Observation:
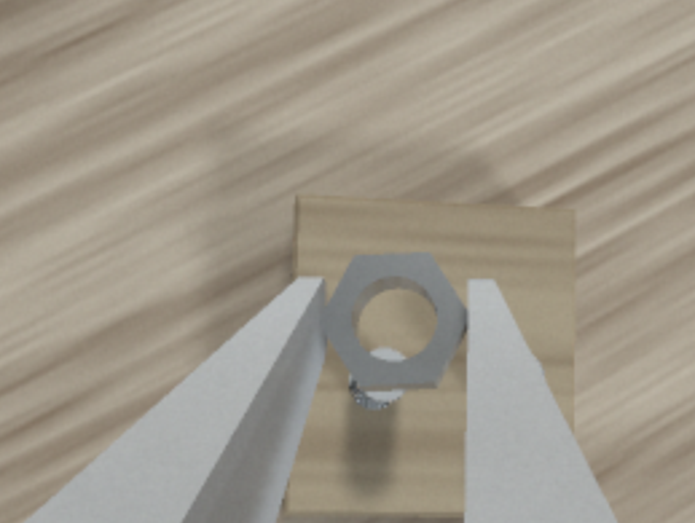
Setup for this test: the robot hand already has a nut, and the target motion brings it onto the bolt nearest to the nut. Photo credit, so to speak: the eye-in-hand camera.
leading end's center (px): [398, 328]
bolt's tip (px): [383, 374]
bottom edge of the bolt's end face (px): [383, 402]
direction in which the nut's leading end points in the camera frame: [-0.02, 0.15, 0.99]

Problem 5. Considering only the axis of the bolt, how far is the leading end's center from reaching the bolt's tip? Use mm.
Unclear from nearly end-on: roughly 30 to 48 mm. A side view would help.
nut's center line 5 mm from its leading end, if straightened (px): [403, 322]
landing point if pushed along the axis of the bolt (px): [367, 367]

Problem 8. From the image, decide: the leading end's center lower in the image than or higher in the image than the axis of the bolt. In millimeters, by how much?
higher, 1 mm

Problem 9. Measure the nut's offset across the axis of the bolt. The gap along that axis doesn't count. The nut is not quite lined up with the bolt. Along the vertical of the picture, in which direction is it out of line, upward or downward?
Upward

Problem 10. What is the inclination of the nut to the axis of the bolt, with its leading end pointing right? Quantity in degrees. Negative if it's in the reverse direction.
9

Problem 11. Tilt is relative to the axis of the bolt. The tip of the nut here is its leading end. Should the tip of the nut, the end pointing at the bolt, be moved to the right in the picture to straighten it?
No

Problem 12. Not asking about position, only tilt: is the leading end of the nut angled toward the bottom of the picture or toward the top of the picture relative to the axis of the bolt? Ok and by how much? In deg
down, 1°
